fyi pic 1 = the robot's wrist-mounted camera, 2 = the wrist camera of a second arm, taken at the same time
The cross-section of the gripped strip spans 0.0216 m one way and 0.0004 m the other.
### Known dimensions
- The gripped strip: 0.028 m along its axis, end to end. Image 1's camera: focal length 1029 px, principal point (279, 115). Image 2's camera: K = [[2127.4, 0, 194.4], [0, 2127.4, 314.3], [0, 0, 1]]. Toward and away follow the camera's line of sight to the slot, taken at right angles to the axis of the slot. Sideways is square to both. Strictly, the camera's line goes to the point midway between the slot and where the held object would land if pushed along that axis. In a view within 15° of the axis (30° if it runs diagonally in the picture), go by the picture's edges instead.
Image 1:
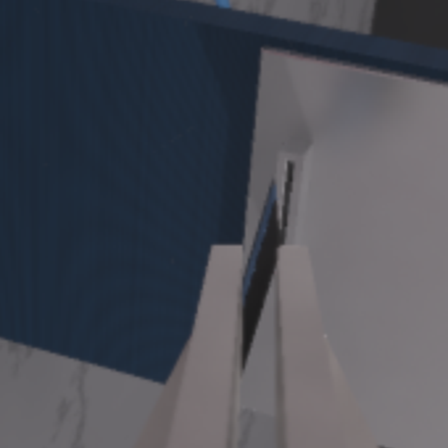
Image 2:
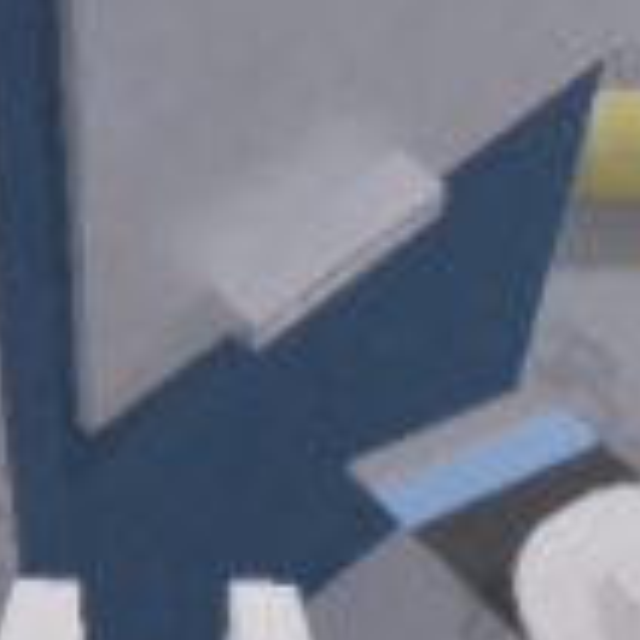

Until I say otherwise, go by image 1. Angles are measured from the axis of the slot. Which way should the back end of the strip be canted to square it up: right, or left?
It should be canted left.
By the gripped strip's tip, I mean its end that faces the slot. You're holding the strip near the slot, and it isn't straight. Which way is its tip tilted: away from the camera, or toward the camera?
away
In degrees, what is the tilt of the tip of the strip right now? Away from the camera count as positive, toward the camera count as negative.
+15°
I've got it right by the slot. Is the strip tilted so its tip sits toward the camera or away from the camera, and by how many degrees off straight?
Tip away from the camera, 15°
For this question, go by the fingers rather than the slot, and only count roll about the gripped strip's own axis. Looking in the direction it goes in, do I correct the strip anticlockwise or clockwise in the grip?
anticlockwise
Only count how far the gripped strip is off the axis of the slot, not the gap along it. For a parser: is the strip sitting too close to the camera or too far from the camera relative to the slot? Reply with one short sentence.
It is too close to the camera.
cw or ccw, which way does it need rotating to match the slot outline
ccw
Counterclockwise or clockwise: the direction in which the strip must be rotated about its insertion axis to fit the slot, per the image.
counterclockwise
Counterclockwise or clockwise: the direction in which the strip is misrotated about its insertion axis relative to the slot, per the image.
clockwise
